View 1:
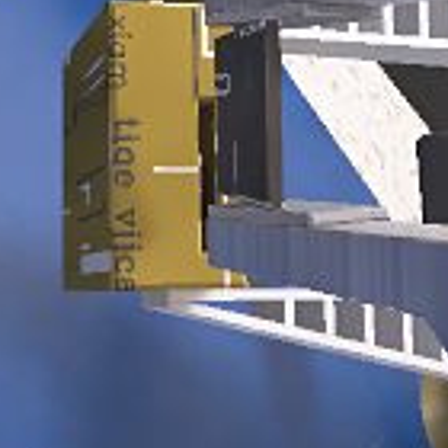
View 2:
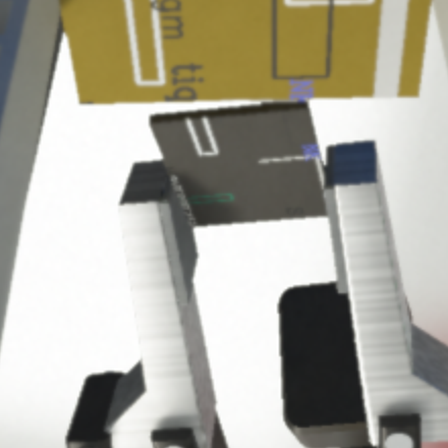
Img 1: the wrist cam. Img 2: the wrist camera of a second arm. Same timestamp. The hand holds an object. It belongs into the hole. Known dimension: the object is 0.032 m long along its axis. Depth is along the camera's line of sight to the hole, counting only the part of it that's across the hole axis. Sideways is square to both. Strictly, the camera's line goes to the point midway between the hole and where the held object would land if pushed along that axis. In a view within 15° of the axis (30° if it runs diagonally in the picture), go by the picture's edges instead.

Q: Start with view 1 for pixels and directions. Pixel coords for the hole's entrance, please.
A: [208, 175]
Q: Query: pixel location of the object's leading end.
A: [222, 115]
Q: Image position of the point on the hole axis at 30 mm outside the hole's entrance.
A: [270, 152]
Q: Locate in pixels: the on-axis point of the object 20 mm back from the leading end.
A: [252, 114]
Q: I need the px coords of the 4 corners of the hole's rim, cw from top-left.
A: [198, 99], [214, 100], [219, 252], [202, 252]
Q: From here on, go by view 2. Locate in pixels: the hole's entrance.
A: [285, 71]
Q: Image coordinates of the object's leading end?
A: [227, 110]
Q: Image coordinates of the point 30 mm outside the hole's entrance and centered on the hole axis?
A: [284, 196]
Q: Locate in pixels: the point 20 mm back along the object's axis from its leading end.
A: [250, 180]
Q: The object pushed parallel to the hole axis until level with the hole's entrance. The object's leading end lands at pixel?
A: [225, 72]
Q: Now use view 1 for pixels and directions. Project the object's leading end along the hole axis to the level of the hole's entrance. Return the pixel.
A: [207, 123]
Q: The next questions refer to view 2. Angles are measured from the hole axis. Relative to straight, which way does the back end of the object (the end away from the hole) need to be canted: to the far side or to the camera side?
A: Camera side
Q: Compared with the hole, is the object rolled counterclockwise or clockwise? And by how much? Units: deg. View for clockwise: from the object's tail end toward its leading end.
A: 2° counterclockwise
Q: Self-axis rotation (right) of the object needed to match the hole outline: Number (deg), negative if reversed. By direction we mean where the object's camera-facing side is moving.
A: 2
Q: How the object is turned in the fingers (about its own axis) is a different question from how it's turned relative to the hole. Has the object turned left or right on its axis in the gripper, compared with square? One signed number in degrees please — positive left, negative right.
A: 0
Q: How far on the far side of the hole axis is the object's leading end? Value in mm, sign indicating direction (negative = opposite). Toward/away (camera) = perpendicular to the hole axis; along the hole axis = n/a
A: 0.0
